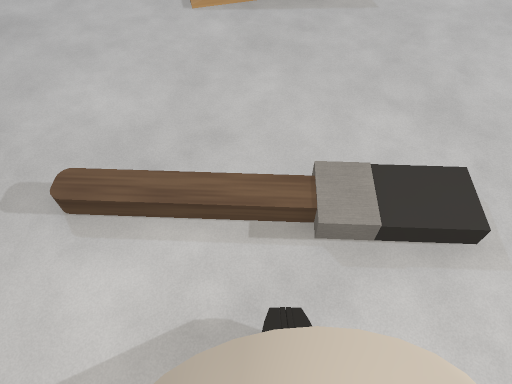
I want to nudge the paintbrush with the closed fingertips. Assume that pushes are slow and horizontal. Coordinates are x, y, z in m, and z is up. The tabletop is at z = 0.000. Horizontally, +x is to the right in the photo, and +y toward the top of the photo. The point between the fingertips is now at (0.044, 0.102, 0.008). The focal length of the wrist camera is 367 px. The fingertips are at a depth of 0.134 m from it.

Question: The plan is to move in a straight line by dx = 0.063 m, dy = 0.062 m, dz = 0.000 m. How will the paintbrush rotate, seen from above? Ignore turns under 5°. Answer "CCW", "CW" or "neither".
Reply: CCW

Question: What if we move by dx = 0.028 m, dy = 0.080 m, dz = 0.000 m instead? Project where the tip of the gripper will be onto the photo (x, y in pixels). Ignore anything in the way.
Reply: (333, 154)
